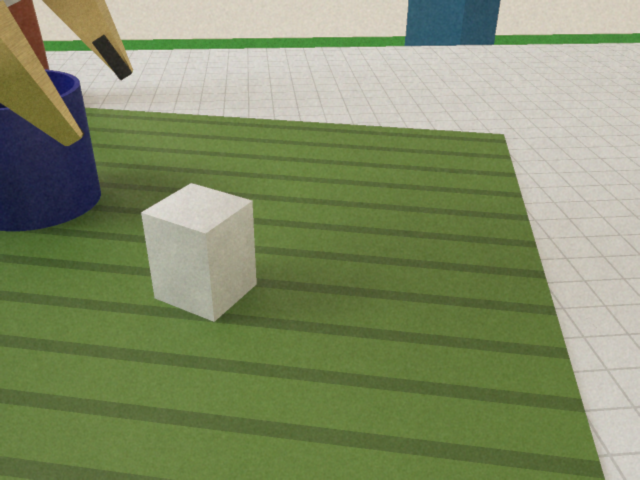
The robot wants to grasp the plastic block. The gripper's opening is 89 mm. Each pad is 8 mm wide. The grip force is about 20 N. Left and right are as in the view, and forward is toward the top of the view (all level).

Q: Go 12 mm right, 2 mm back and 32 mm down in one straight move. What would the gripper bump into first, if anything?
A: Nothing
